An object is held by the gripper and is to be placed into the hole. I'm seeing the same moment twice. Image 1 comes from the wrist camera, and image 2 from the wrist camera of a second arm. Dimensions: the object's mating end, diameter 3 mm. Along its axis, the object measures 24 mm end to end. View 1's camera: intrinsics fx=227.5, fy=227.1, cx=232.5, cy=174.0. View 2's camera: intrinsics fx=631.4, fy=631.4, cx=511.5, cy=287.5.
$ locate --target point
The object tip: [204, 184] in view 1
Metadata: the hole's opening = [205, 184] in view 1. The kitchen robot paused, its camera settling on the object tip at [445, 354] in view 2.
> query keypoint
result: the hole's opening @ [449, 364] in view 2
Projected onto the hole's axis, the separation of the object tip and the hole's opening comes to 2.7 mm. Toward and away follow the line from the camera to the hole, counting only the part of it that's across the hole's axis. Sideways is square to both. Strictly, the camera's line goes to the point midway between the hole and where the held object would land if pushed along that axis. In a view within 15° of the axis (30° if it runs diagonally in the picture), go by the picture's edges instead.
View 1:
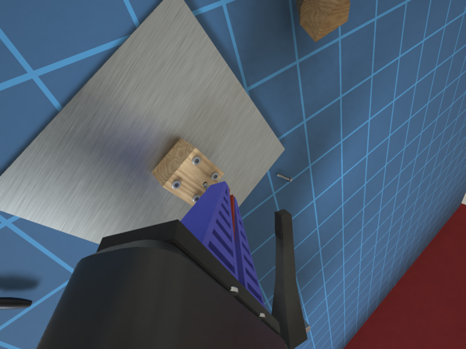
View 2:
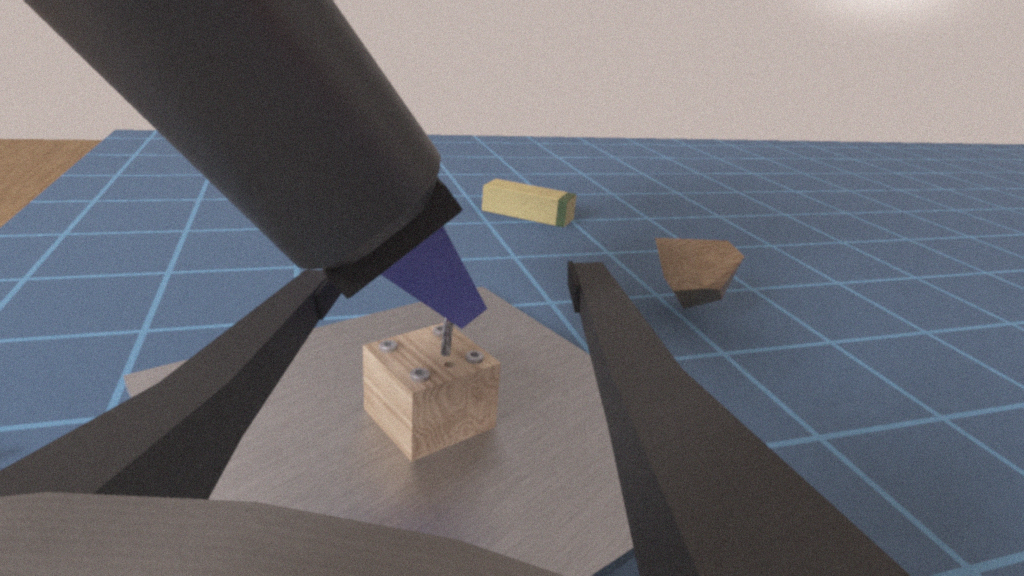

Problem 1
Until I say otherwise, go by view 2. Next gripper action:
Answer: Tilt the object's back end 3° to the left and 3° away from the viewer, pivoting on its tip. Move the object 1.4 mm to the right and 1.2 mm toward the viewer. Then guide it straight in.
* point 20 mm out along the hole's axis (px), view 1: [221, 197]
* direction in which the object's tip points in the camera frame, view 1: [-0.59, -0.39, 0.70]
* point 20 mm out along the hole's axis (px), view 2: [452, 301]
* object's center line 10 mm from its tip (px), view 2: [448, 324]
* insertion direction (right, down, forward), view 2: [-0.08, 0.91, 0.42]
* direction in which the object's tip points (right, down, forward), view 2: [-0.13, 0.88, 0.46]
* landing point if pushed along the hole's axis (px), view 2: [444, 362]
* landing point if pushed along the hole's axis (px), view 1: [203, 183]
